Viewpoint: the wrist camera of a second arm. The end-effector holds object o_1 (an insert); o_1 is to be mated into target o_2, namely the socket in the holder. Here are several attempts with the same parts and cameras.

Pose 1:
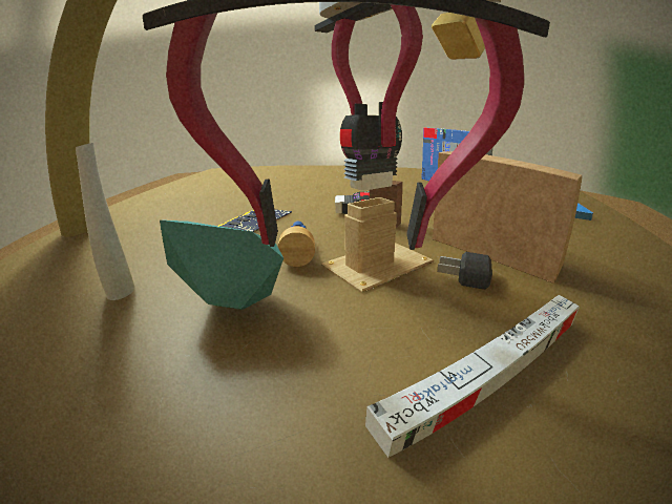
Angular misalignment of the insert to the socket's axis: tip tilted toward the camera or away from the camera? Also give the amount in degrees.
0°
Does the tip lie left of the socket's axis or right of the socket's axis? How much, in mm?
0.0 mm
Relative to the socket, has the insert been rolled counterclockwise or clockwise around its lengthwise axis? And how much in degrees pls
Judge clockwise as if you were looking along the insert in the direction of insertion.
0°
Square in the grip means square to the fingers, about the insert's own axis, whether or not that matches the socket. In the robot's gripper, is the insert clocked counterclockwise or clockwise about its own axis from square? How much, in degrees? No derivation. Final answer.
0°

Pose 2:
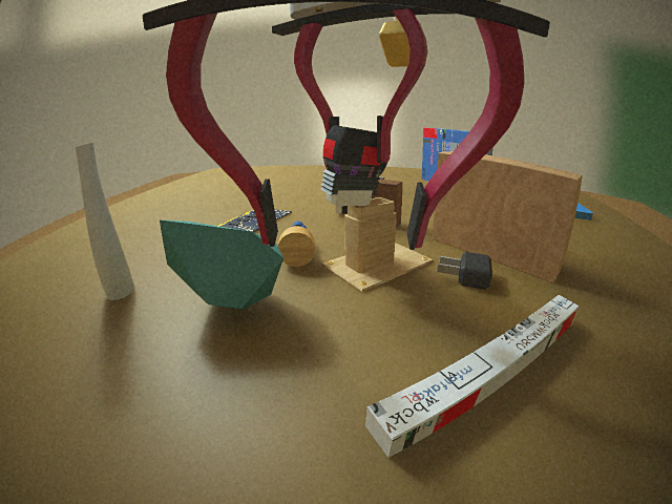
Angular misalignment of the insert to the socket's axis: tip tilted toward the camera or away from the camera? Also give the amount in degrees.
0°
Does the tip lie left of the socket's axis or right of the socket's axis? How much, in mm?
16.2 mm left
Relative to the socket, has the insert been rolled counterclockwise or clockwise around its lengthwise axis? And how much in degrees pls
2° clockwise
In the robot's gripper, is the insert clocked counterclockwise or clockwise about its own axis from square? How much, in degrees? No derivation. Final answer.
29° clockwise

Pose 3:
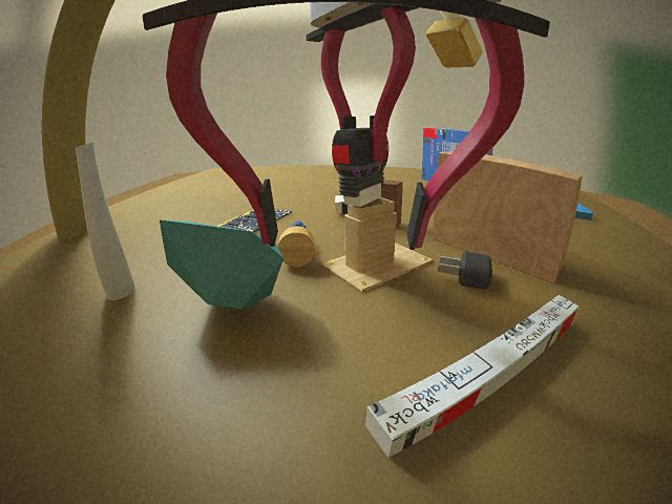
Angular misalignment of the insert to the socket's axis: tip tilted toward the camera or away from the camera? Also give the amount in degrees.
1° away
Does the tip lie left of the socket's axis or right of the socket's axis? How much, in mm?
5.7 mm left
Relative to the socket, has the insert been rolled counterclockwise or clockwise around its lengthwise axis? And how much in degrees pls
18° counterclockwise
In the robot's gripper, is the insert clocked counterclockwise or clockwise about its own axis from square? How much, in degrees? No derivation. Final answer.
18° counterclockwise
